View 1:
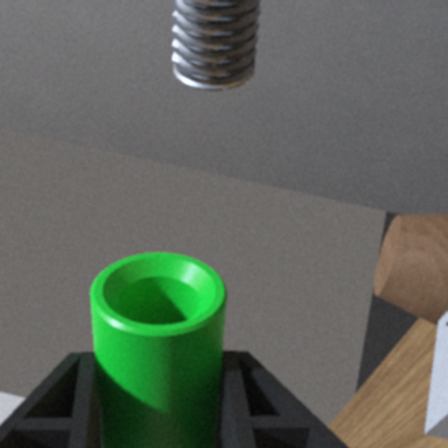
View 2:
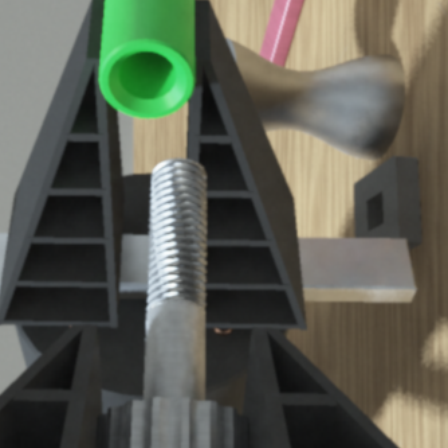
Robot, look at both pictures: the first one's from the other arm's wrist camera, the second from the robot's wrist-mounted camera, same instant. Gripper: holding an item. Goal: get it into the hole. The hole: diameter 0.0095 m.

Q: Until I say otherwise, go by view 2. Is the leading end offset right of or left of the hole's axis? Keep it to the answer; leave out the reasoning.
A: Right

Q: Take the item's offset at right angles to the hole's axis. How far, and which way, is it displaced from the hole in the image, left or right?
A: 5.2 mm right

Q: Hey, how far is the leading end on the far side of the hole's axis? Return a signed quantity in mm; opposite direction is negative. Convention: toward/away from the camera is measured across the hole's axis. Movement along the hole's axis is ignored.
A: -3.1

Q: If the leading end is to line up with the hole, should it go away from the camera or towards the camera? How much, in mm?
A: Away, 3.1 mm

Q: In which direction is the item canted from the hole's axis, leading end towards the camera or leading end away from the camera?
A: Towards

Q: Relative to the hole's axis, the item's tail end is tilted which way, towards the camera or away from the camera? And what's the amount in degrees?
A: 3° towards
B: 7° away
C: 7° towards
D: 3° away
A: B

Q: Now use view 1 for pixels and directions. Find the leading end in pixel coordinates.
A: x=213, y=71

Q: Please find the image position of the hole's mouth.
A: x=158, y=289

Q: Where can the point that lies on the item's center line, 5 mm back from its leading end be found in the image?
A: x=216, y=18

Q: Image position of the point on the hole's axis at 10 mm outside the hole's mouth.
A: x=159, y=211

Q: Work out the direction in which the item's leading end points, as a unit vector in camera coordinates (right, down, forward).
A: [0.02, 0.62, 0.78]

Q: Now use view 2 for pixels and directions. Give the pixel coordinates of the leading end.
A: x=179, y=174

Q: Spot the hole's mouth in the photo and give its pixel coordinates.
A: x=147, y=82

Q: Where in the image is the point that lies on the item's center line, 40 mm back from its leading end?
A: x=173, y=439

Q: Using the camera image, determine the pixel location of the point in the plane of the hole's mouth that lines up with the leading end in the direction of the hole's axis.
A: x=179, y=67

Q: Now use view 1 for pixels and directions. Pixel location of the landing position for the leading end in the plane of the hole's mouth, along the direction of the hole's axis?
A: x=203, y=273

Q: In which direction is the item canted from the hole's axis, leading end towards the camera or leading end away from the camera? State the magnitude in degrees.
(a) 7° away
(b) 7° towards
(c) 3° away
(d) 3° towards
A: a

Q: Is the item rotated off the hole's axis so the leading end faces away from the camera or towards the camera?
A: Away
